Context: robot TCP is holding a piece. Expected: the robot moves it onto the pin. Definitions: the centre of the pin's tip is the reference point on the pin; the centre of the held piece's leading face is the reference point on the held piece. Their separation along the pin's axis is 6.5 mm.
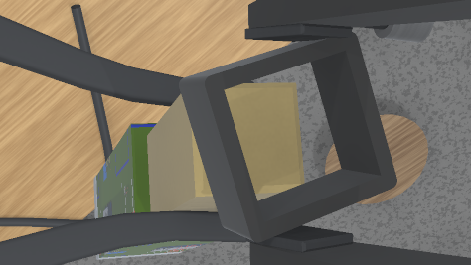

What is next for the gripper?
Tilt the piece's tail end 6° left and 12° toward the top of the picture, pivoting on its leading end. Turn it 17° clockwise, as seen from its tail end. Move the piece 2.7 mm left. Then push it straight on.
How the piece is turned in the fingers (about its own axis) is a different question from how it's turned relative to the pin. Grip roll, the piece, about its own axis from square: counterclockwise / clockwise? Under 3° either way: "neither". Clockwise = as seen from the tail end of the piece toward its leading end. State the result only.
Counterclockwise
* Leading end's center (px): (271, 131)
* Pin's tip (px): (249, 136)
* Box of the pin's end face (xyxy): [197, 87, 300, 188]
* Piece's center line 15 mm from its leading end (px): (301, 134)
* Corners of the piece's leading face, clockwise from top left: (176, 80), (317, 35), (358, 177), (223, 231)
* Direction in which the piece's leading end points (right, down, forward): [-0.41, 0.00, 0.91]
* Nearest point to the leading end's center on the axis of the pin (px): (257, 130)
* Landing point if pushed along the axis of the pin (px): (262, 137)
